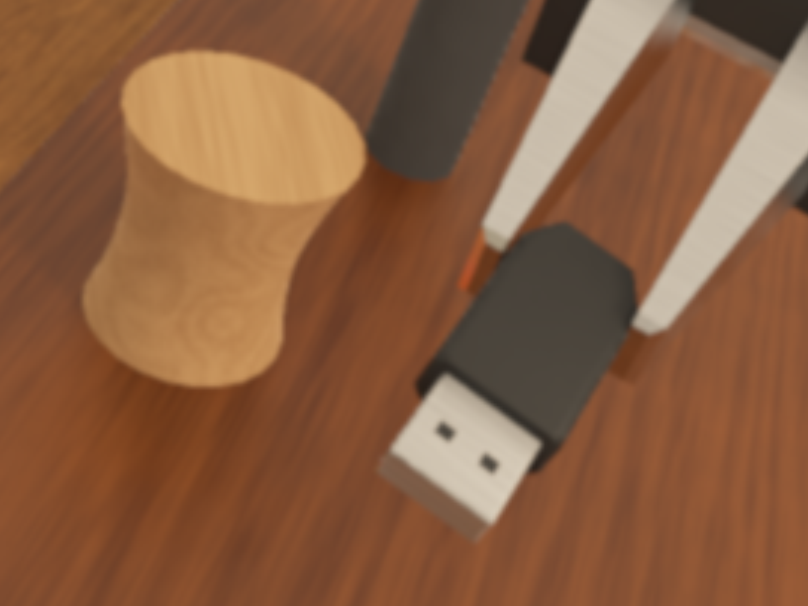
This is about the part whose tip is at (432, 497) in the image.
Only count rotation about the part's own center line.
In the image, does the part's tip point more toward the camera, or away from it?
toward

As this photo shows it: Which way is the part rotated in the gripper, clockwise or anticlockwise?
clockwise

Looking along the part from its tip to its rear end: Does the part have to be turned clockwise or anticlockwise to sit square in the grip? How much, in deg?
anticlockwise, 9.1 deg

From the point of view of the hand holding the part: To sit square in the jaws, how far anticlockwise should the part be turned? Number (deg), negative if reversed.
-9.1
